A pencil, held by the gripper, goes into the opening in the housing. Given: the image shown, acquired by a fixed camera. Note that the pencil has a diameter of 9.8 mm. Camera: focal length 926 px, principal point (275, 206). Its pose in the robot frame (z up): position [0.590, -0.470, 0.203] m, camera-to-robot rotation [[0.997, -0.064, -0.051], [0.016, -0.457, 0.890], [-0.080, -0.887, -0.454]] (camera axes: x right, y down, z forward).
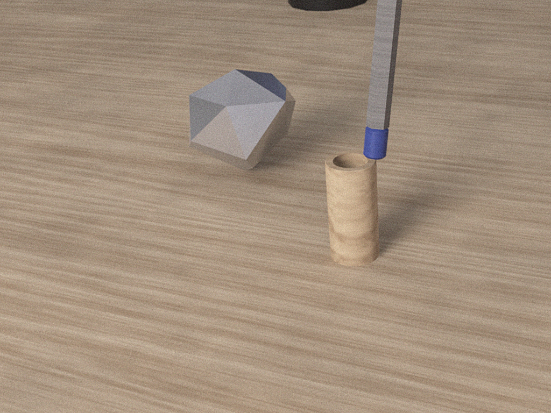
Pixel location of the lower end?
(374, 156)
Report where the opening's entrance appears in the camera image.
(350, 160)
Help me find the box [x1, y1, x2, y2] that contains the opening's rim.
[332, 153, 368, 167]
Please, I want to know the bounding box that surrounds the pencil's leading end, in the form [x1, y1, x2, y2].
[365, 154, 383, 159]
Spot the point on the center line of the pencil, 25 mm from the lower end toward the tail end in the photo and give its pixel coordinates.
(380, 99)
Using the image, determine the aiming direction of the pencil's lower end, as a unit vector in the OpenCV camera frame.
[-0.06, 0.94, 0.34]
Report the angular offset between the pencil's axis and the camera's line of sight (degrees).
73.4
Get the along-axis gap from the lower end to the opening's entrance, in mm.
3.7
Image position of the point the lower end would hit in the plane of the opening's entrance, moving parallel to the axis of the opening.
(374, 164)
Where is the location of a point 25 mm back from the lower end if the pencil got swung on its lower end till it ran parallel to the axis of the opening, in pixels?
(372, 101)
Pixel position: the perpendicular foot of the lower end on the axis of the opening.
(350, 152)
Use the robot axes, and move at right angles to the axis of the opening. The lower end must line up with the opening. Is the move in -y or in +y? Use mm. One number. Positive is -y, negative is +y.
-6.2
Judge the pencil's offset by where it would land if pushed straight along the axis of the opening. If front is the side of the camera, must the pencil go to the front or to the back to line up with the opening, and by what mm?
To the back, 5.7 mm.
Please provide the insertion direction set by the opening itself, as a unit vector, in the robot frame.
[0.00, 0.00, -1.00]
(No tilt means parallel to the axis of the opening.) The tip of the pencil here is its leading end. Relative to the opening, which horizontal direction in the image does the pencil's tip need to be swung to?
Right
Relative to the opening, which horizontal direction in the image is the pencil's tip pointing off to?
Left
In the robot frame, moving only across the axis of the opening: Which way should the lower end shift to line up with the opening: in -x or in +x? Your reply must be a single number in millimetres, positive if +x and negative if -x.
-10.0
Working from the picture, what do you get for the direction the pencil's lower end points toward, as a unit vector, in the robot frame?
[-0.13, -0.12, -0.98]
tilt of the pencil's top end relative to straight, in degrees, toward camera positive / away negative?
-7.5°
